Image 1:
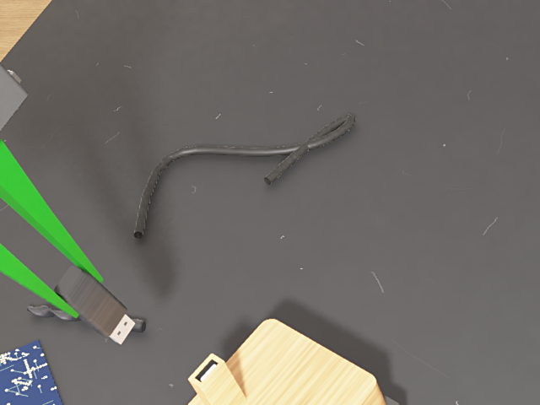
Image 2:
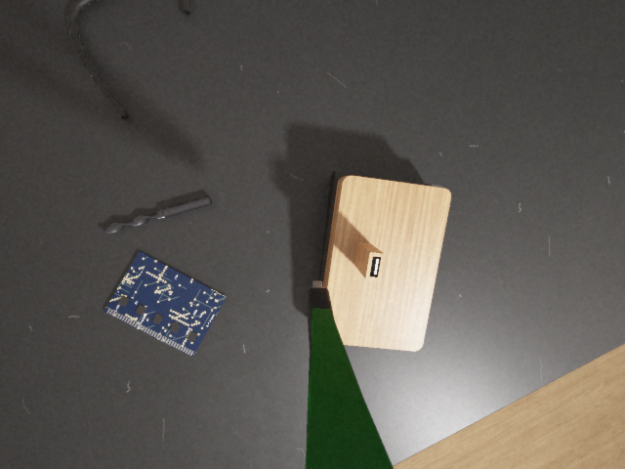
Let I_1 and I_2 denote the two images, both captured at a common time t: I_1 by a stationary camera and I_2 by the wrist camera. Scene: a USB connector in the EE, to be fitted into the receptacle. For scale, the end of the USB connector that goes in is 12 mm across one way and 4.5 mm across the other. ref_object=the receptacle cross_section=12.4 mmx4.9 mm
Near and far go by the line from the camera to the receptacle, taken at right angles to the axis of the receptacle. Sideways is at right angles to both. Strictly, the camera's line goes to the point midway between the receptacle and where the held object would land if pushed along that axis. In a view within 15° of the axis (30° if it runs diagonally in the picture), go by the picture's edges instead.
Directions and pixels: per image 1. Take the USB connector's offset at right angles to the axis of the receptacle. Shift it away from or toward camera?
Toward
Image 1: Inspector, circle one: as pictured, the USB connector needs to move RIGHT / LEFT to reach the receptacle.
Right
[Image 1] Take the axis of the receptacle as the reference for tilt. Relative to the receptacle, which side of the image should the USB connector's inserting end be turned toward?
Left
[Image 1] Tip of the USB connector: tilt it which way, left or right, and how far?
9° to the left
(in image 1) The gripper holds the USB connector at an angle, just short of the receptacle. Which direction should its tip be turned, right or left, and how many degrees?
Left, 9 degrees
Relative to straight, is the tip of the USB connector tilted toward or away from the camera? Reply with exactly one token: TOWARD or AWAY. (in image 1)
AWAY
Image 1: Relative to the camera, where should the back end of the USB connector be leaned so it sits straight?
Away from the camera
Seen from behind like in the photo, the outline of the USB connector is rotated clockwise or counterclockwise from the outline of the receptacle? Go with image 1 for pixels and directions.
counterclockwise
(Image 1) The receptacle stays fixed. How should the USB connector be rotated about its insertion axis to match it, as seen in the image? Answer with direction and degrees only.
clockwise 5 degrees
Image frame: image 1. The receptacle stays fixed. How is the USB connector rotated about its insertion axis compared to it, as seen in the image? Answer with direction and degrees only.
counterclockwise 5 degrees
